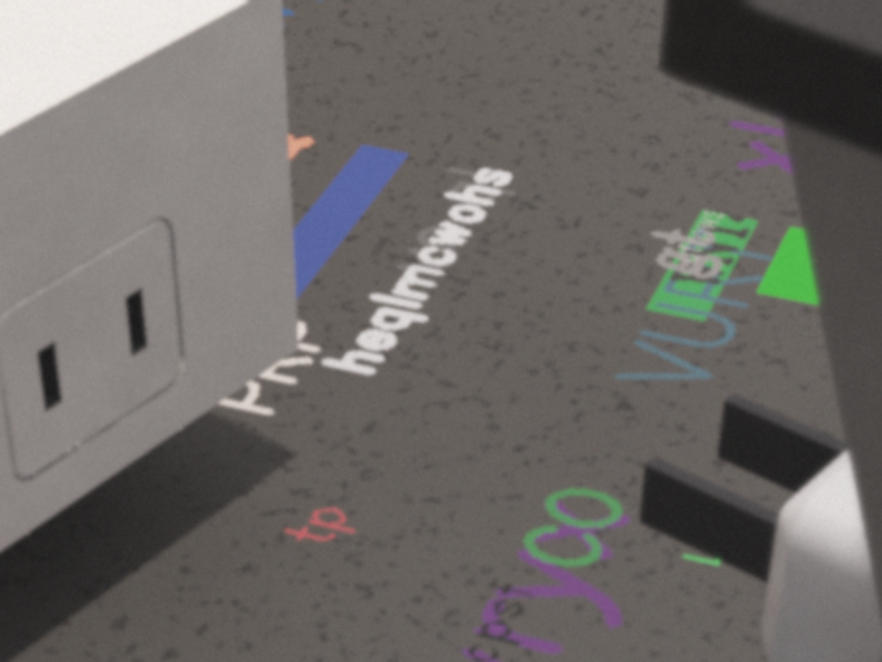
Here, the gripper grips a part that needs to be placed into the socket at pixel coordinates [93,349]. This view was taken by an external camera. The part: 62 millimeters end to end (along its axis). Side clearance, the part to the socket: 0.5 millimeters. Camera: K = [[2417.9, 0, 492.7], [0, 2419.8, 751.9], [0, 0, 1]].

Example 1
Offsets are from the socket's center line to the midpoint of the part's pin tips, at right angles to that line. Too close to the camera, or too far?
Too close.
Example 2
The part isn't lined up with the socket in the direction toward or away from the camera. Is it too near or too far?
Too near
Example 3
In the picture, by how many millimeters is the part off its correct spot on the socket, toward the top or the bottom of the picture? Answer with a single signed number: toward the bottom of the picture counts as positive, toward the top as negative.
-14 mm
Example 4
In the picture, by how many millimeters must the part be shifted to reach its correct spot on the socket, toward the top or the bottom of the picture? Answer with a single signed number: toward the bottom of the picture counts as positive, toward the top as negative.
+14 mm
